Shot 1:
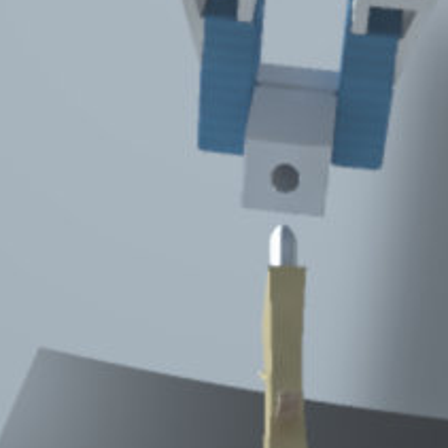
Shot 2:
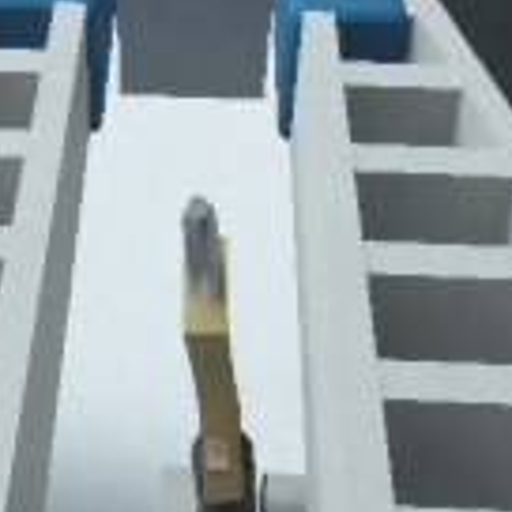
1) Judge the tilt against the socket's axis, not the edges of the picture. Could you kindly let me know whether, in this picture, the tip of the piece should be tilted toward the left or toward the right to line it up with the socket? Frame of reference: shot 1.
The tip should be tilted toward the right.
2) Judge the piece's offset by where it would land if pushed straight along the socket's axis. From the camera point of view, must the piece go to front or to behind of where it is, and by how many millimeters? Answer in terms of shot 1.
To behind, 5.3 mm
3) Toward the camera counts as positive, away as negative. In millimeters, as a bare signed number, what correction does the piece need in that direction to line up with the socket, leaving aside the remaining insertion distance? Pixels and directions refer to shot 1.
-5.3
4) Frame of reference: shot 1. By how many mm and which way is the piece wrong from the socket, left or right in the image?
1.0 mm right
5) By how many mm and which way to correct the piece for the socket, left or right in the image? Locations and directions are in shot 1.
1.0 mm left
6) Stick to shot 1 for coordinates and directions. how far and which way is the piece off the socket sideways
1.0 mm right
